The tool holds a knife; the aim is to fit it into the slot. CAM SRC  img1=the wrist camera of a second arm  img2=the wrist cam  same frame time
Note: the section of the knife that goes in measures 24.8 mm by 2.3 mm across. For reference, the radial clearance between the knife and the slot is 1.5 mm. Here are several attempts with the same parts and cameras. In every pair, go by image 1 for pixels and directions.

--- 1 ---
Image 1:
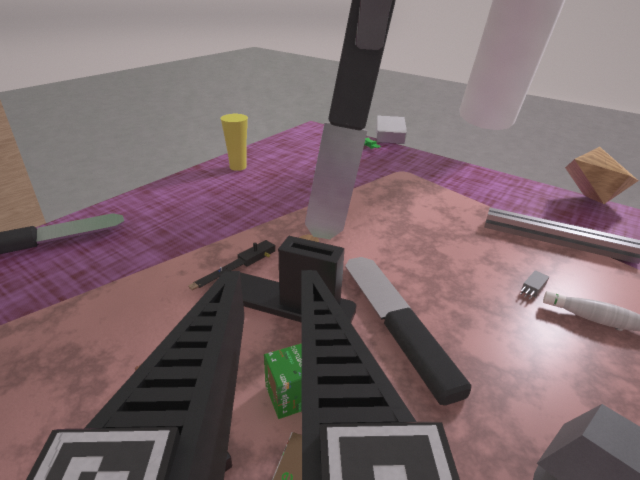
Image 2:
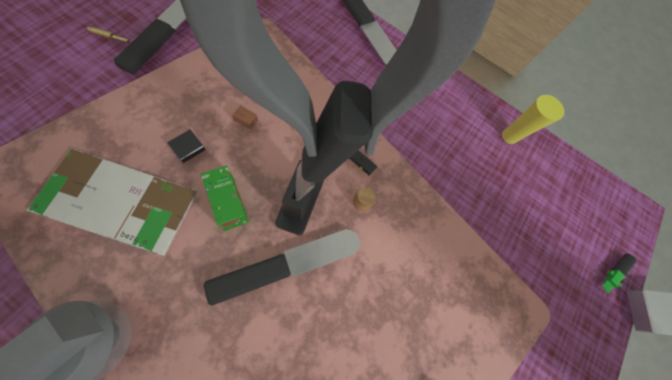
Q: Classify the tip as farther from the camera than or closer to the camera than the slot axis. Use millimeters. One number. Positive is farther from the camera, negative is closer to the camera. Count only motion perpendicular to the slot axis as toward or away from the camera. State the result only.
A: -3.5
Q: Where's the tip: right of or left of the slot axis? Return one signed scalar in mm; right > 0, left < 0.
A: 6.3
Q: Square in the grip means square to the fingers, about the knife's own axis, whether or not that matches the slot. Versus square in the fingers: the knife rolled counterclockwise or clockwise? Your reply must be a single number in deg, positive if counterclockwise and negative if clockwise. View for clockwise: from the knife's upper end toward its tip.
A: -2
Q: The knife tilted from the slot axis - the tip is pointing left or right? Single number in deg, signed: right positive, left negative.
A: -9
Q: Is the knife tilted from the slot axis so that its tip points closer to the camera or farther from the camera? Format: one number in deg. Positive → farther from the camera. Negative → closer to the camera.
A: -8
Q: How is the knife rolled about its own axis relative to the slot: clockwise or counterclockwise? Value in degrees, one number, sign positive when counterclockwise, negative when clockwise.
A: 20
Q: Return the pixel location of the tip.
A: (321, 237)

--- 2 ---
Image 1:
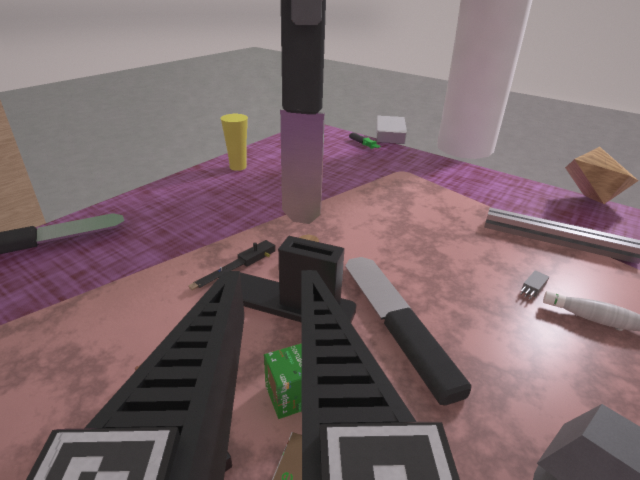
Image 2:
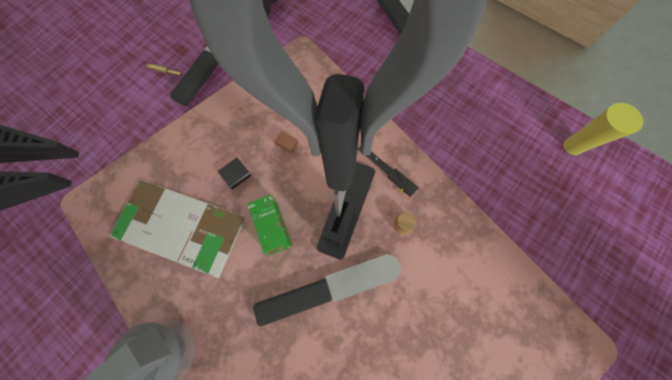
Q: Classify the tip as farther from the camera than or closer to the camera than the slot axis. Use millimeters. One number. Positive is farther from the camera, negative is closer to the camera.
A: 1.9
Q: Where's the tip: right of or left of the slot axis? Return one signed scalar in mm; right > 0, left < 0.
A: -6.9
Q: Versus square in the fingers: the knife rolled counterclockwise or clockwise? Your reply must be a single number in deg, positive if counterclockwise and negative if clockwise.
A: -15
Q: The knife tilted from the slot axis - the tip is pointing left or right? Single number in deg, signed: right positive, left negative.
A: 0
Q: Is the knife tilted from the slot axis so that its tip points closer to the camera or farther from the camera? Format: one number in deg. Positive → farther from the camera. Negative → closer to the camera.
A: 0
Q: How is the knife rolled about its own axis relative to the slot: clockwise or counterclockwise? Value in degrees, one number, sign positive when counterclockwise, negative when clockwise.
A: 7
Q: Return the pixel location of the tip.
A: (301, 222)
